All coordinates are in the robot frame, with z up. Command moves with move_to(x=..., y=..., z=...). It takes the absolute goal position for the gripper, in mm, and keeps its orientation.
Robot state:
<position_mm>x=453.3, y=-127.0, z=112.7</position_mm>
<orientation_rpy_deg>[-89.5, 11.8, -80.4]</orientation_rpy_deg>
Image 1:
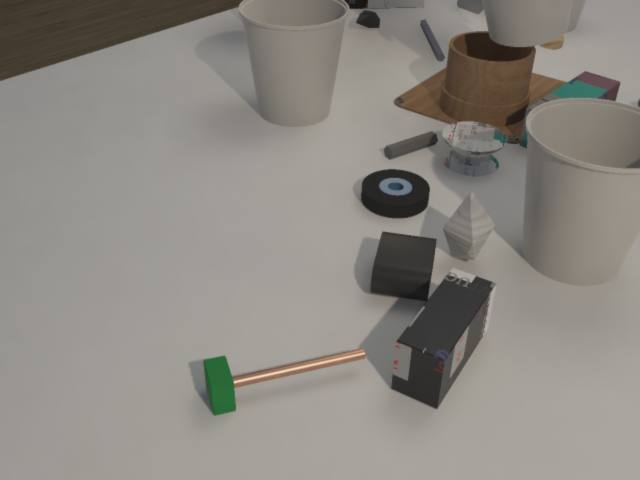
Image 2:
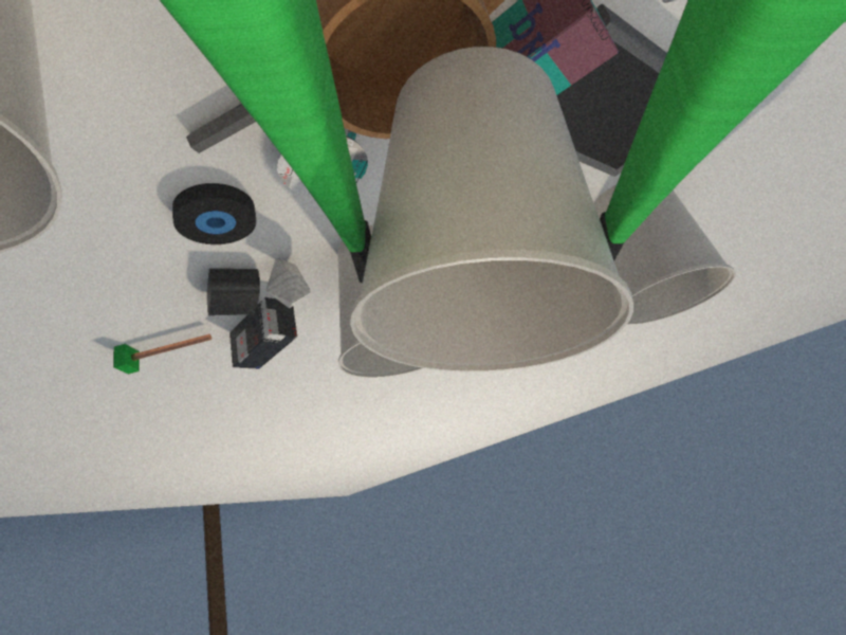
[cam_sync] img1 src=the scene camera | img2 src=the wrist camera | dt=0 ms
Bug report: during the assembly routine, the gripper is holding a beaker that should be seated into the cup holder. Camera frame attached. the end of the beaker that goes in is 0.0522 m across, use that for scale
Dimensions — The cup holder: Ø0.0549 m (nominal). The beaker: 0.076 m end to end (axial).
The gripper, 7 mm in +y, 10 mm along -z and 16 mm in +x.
move_to(x=469.3, y=-120.0, z=102.7)
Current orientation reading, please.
[-89.5, 11.8, -80.4]
